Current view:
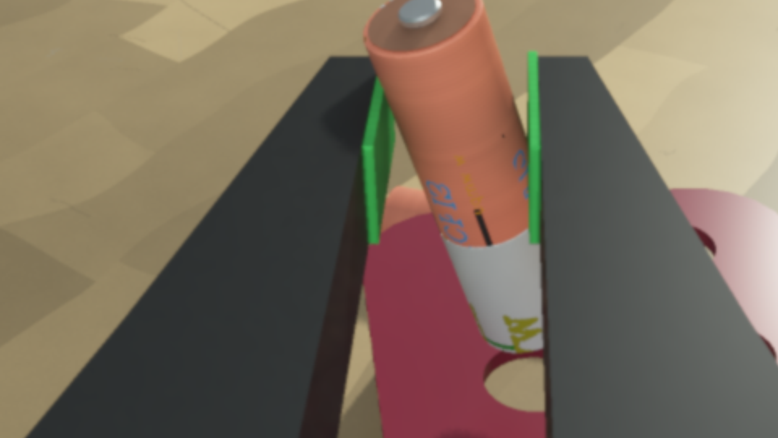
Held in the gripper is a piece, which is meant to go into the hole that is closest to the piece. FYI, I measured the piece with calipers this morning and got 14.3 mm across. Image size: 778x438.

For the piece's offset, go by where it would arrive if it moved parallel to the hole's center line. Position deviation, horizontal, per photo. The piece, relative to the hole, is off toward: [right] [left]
Left

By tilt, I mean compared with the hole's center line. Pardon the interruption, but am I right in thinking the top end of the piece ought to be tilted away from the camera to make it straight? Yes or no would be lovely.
Yes

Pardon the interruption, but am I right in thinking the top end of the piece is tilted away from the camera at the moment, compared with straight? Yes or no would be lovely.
No

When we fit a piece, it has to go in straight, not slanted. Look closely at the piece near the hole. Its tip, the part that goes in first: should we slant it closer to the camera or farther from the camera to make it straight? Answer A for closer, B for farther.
A

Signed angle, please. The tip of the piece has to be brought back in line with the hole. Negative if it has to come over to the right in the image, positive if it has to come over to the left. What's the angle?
14.5°

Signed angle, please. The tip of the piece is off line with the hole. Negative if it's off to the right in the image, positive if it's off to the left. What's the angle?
-14.5°
